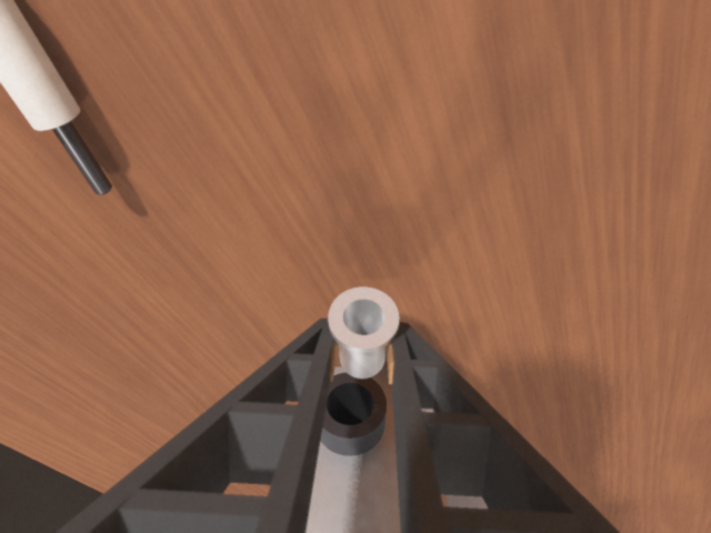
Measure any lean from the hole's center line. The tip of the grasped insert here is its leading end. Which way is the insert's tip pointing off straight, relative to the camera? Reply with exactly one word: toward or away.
away
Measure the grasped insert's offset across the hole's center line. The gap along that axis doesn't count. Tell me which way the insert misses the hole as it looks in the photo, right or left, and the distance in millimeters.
Right, 3.2 millimeters
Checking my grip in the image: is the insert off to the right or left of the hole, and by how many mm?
Right, 3.2 mm
